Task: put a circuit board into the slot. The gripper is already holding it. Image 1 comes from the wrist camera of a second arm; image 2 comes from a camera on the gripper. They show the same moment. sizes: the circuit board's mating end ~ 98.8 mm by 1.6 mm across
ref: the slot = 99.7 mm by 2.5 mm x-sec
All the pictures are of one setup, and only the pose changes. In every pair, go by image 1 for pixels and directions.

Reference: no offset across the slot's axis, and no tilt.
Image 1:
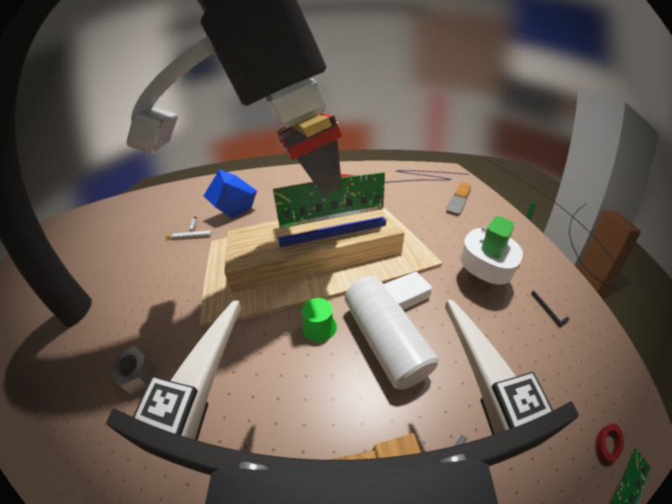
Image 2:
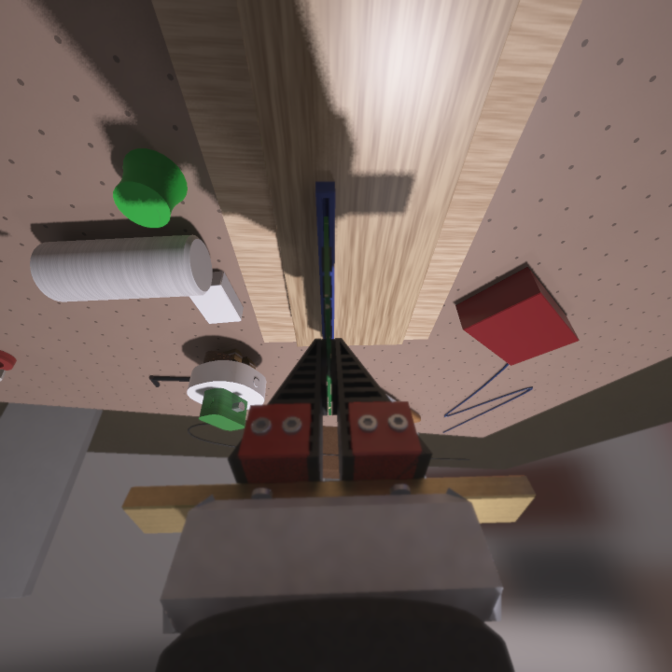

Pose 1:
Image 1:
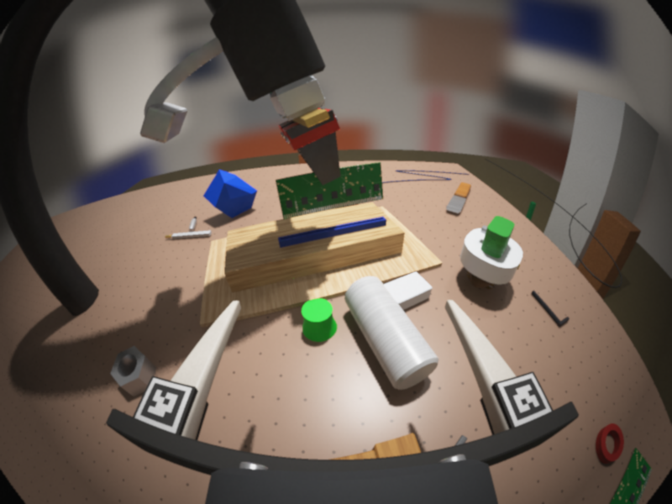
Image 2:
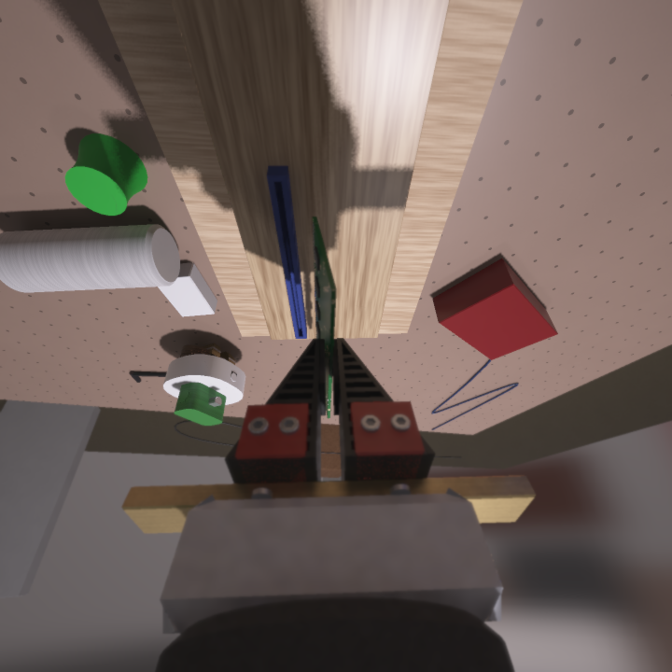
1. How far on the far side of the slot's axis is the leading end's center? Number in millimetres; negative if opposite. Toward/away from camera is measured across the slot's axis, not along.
13
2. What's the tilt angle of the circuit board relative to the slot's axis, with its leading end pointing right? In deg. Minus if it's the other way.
4
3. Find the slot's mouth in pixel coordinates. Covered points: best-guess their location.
[334, 227]
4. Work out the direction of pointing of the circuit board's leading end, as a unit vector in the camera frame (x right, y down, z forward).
[0.12, 0.88, 0.46]

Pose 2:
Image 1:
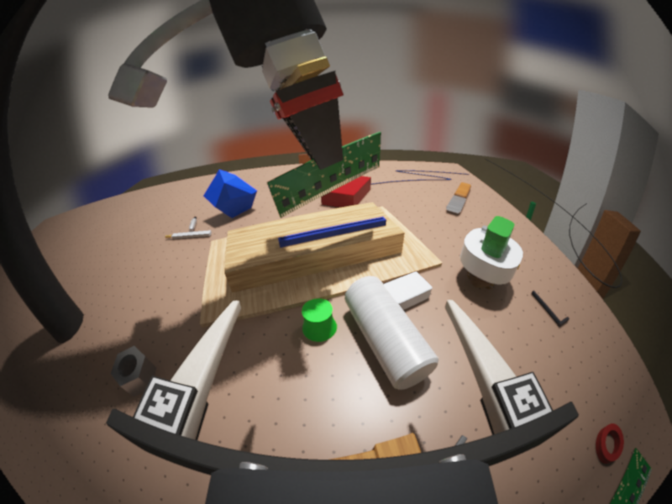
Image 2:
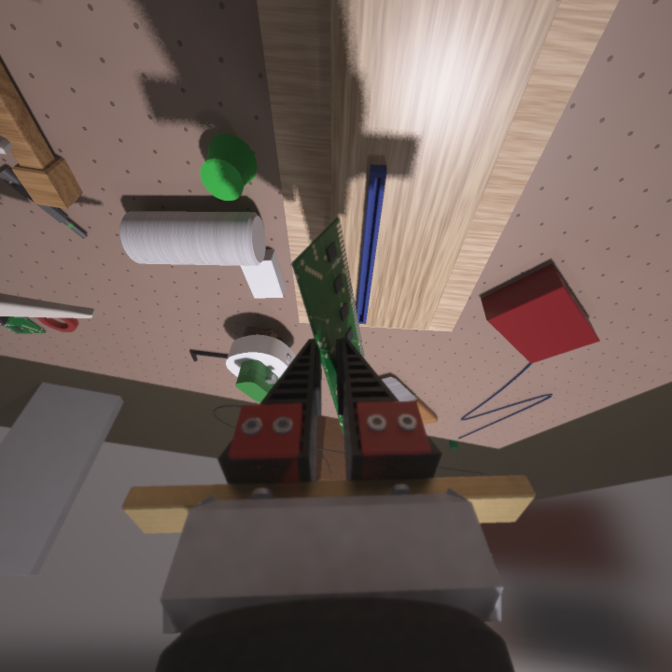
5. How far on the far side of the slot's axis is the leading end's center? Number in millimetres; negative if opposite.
-5
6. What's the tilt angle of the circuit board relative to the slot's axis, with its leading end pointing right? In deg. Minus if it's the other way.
3
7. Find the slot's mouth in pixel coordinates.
[334, 227]
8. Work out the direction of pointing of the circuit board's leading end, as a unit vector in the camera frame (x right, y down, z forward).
[0.08, 0.54, 0.84]

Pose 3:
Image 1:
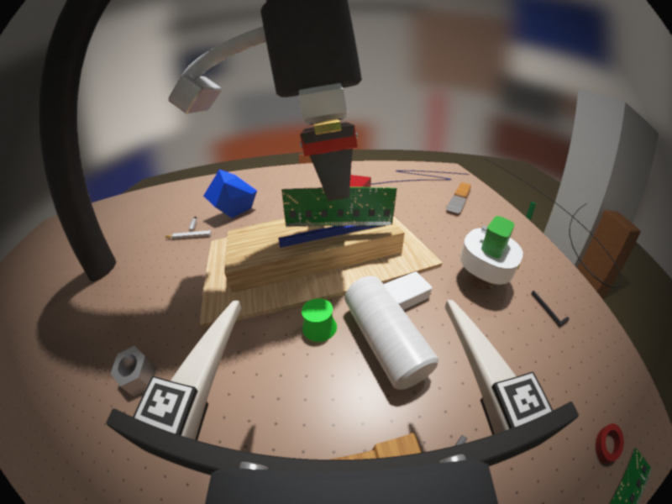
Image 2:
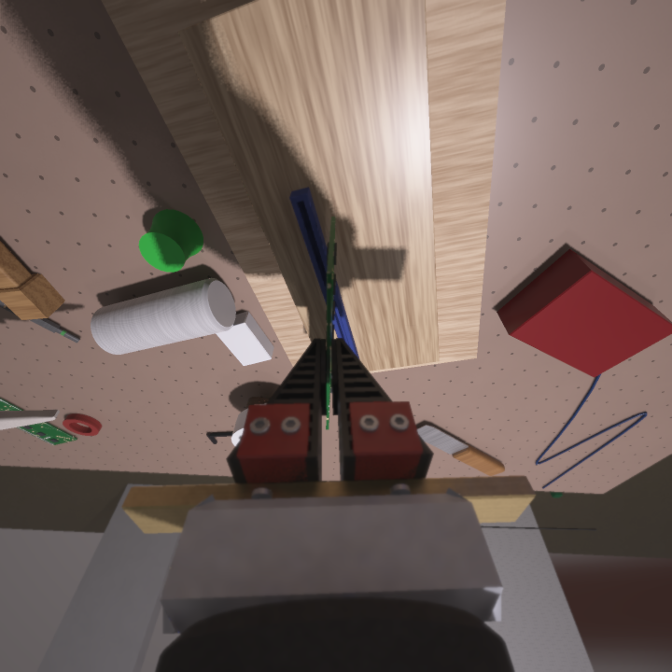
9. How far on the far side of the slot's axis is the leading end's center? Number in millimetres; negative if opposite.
0
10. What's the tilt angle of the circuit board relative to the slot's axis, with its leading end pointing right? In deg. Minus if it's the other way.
-2
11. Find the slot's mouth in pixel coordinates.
[334, 227]
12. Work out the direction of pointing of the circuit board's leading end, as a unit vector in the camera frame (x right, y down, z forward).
[0.00, 0.81, 0.59]

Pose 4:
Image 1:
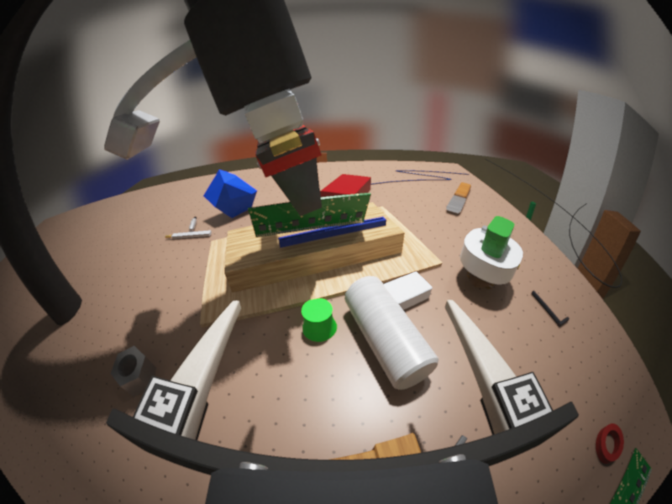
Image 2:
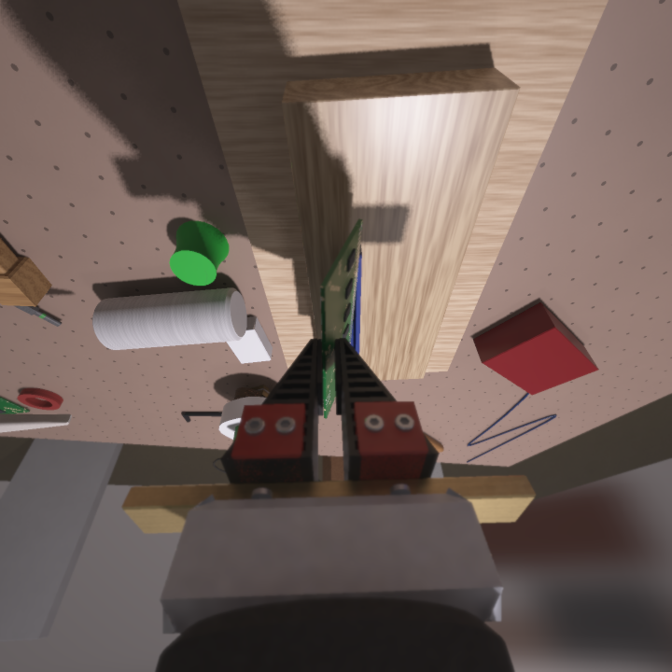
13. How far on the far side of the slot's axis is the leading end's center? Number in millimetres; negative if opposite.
-6
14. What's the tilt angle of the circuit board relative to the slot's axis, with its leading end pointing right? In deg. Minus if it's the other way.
-5
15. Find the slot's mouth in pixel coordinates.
[334, 227]
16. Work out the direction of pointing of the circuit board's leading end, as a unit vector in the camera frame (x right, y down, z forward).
[-0.09, 0.55, 0.83]
